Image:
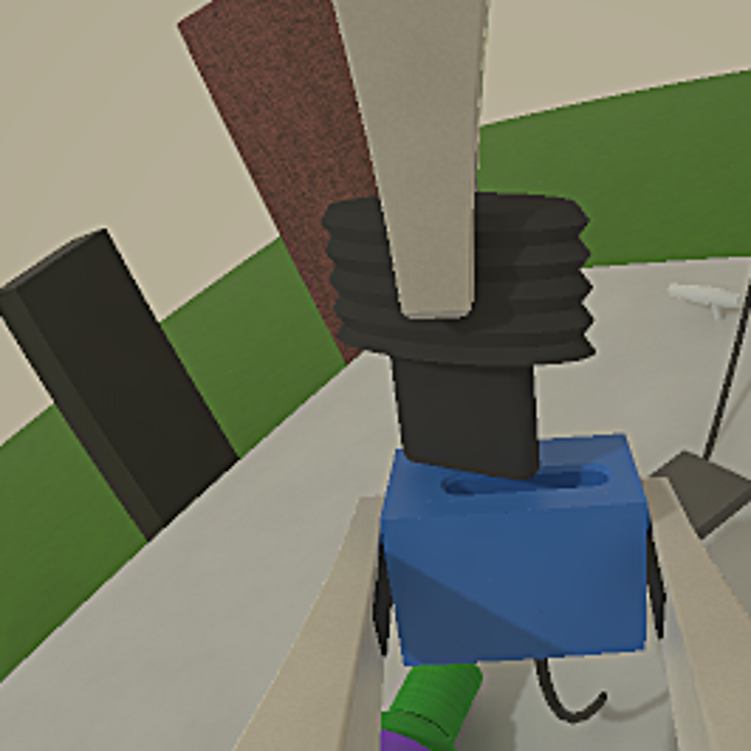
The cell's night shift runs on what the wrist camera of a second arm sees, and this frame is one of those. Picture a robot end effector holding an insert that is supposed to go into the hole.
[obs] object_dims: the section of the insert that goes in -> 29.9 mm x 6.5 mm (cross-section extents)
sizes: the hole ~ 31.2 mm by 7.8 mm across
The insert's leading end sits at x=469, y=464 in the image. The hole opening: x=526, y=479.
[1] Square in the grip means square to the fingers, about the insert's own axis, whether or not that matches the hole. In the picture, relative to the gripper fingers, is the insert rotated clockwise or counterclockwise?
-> It's rotated clockwise.
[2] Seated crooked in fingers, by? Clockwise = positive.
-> +28°
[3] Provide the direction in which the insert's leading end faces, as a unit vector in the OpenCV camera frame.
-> [0.08, 0.91, 0.41]
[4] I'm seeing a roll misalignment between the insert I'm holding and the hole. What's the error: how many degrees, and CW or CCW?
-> 28° CW
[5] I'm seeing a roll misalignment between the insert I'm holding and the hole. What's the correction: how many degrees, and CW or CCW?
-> 28° CCW
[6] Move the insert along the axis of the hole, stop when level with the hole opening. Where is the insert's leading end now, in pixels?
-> x=470, y=471
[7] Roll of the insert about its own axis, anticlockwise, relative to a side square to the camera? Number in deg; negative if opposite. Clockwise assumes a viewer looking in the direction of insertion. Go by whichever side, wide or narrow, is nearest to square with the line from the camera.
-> -32
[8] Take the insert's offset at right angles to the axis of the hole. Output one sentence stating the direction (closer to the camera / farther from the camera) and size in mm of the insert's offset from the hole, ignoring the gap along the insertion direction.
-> The insert is 5 mm farther from the camera.
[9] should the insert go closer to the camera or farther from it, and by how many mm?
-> closer to the camera, 5 mm
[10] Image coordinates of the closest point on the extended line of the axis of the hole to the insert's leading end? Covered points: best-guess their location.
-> x=526, y=471
